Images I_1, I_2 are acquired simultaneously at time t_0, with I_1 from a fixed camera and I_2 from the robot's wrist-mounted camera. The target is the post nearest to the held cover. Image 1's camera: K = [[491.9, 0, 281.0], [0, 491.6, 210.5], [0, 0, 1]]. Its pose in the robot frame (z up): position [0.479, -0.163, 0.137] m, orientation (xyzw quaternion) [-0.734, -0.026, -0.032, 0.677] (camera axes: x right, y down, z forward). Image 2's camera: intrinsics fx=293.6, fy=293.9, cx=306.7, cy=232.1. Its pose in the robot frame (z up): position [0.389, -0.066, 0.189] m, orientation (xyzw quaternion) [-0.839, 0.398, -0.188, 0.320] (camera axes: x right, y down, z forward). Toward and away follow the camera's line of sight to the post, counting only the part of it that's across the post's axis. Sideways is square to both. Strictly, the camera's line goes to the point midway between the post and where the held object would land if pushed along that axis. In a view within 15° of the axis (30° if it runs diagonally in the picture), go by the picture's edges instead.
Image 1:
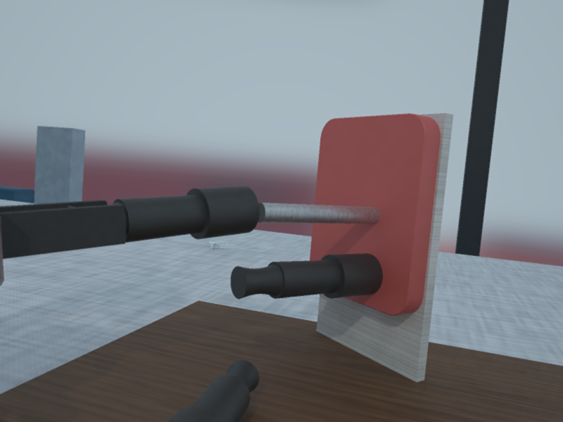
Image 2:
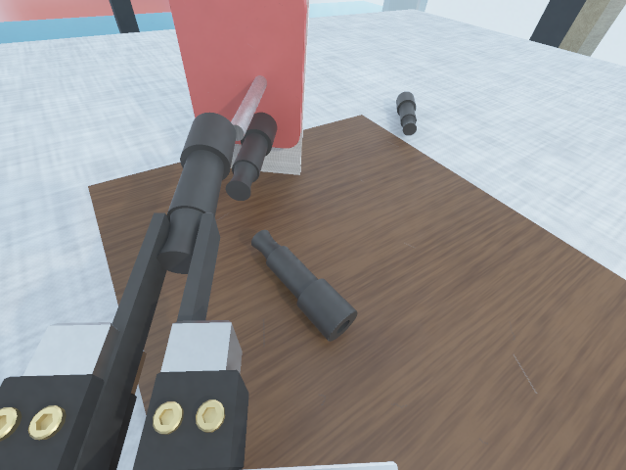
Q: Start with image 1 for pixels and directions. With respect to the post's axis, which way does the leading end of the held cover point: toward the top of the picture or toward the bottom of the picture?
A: Up
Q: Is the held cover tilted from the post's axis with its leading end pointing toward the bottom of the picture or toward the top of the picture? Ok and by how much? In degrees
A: Up, 6 degrees
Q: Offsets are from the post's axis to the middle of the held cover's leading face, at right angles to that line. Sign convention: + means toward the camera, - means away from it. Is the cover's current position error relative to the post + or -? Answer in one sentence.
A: The error is -.
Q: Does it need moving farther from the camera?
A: No.
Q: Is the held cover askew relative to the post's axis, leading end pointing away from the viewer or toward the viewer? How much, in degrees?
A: Away, 7 degrees
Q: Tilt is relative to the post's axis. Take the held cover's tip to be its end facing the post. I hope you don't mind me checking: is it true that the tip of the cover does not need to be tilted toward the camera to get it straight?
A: No
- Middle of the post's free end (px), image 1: (260, 212)
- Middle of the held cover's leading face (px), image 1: (245, 209)
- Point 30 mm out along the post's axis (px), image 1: (191, 210)
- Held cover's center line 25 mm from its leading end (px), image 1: (193, 214)
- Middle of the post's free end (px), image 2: (235, 132)
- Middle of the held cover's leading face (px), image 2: (214, 132)
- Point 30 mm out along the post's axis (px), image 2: (217, 169)
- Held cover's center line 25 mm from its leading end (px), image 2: (205, 166)
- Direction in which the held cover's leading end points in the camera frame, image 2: [-0.04, -0.78, 0.62]
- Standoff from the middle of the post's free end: 1.6 mm
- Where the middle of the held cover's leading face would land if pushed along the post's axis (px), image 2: (215, 130)
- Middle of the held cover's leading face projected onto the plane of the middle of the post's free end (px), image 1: (248, 209)
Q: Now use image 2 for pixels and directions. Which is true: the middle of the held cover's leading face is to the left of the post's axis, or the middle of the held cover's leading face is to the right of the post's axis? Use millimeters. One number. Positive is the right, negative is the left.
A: -8.2
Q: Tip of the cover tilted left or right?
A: Left
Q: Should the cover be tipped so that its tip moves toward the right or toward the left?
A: Its tip should move toward the right.
